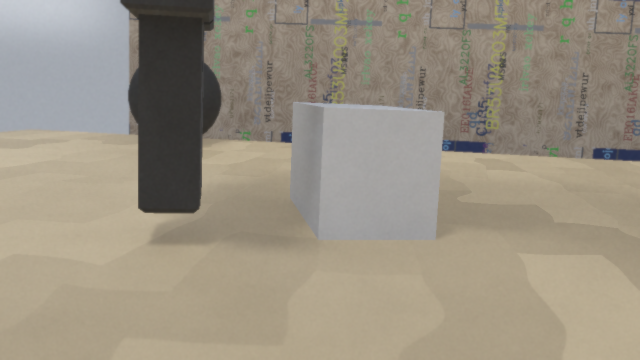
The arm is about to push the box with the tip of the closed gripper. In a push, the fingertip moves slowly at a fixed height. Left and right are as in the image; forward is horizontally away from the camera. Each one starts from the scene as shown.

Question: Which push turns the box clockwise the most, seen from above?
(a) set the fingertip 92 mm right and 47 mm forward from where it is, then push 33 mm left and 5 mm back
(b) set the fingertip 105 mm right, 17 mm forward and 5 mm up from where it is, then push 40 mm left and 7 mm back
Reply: (b)

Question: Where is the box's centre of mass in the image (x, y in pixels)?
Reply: (354, 161)

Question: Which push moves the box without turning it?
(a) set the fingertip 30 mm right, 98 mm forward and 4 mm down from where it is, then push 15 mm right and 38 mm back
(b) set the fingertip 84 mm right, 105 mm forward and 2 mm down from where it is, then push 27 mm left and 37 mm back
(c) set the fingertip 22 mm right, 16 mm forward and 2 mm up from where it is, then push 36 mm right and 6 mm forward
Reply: (a)

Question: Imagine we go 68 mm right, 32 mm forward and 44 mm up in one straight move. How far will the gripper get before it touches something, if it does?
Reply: About 40 mm
